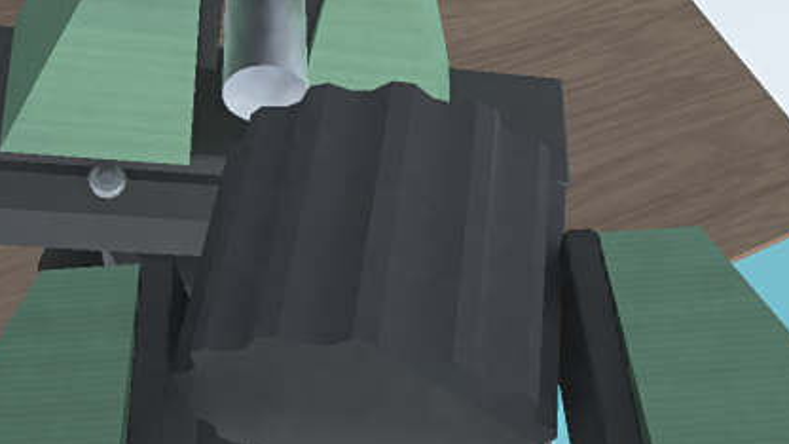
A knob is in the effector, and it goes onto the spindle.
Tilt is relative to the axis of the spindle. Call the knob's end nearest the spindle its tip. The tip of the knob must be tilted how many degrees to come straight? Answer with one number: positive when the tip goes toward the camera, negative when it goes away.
-2°

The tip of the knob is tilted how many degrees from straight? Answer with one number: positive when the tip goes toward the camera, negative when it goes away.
+2°

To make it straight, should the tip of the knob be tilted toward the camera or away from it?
The tip should be tilted 2° away from the camera.

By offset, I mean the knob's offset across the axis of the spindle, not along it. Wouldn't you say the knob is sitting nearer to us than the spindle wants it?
Yes

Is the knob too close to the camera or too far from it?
Too close

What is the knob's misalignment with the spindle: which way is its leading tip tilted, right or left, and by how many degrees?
Right, 11 degrees

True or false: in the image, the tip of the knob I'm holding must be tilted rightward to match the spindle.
False

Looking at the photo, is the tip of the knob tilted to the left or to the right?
To the right.

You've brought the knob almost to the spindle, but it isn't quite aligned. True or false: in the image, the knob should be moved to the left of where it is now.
True
